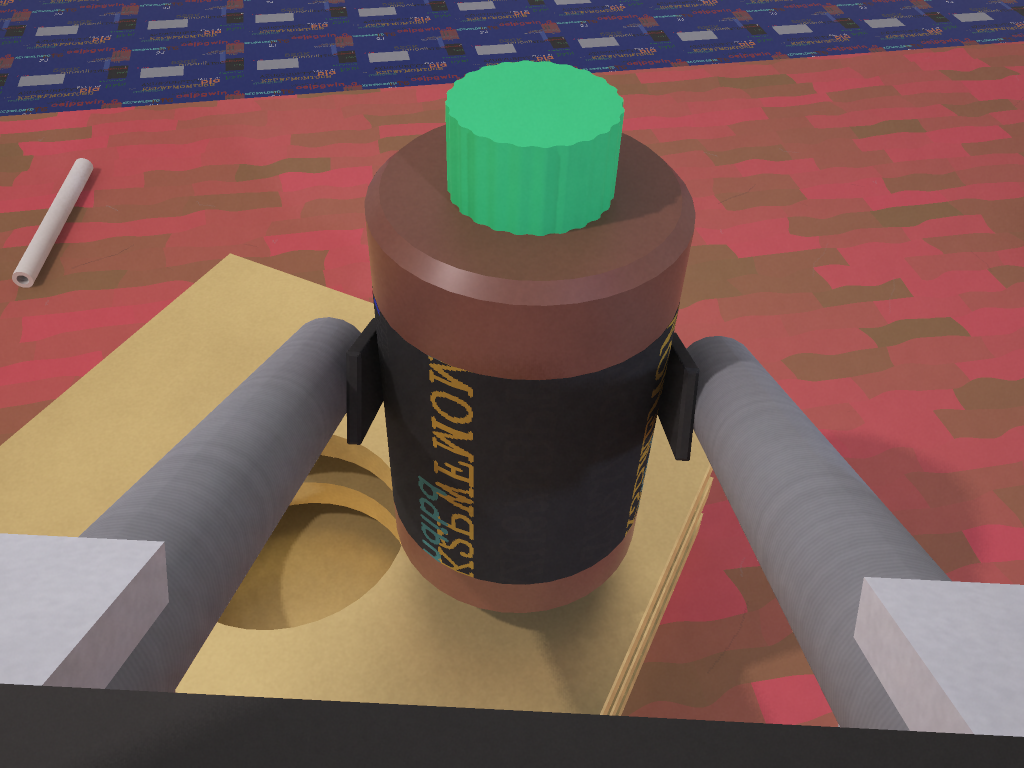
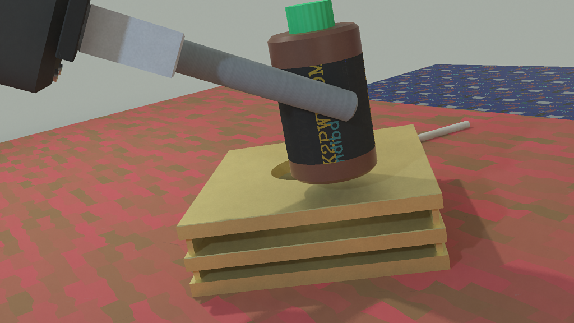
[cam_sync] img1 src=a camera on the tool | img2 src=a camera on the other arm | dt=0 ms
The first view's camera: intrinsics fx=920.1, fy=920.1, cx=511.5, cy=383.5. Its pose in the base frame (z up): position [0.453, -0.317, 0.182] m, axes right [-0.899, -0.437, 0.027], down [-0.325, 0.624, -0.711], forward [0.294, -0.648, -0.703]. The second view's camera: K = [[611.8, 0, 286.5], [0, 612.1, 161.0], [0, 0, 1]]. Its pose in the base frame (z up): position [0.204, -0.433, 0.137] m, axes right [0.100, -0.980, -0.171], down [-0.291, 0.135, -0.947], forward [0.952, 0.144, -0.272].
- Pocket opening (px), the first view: (284, 521)
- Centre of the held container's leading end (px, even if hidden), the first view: (514, 515)
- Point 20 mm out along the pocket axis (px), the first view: (268, 452)
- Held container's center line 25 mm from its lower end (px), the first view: (519, 421)
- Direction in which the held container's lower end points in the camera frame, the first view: [-0.03, 0.71, 0.70]
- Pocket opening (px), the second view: (311, 165)
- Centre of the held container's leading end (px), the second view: (334, 170)
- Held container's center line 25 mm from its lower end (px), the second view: (326, 122)
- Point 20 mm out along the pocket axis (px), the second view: (305, 132)
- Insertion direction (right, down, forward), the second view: [0.17, 0.95, 0.27]
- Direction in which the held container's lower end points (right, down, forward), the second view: [0.17, 0.95, 0.27]
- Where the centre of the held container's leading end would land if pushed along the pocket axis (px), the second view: (336, 186)
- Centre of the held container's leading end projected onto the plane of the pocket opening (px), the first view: (513, 541)
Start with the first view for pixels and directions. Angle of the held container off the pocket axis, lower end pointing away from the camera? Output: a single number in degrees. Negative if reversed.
0
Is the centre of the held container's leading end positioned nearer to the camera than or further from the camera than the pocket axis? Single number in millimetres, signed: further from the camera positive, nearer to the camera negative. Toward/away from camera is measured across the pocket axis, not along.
-11.1
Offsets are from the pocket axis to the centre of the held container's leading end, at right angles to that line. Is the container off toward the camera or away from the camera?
toward the camera
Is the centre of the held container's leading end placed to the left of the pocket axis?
No
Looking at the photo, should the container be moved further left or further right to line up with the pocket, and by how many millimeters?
Further left, 42.6 mm
